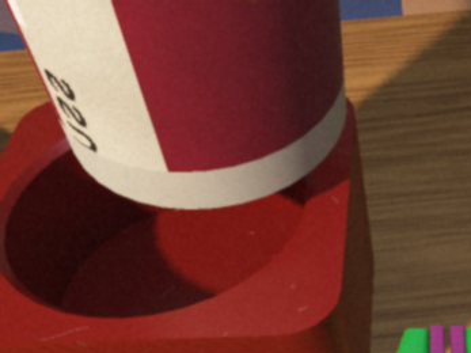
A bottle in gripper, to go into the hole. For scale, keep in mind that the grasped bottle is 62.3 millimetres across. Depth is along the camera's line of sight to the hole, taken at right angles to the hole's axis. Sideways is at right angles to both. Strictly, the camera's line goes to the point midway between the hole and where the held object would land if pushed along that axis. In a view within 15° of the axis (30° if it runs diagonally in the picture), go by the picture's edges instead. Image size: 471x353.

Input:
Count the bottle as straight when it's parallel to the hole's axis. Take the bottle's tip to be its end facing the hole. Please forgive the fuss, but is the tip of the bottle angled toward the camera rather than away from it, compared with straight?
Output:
No

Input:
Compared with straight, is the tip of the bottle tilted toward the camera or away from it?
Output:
The tip is tilted 6° away from the camera.

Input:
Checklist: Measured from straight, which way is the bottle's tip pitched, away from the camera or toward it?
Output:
The tip is pitched 6° away from the camera.

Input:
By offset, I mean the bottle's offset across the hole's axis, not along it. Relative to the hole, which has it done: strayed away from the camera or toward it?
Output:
away

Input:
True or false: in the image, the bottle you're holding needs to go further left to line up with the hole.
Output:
True

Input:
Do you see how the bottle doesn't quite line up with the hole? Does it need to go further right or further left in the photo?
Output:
It needs to go further left.

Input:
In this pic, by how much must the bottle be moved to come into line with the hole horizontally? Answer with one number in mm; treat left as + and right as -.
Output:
+18.1 mm

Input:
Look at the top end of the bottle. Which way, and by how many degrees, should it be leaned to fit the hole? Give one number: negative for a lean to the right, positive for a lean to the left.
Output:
+2°
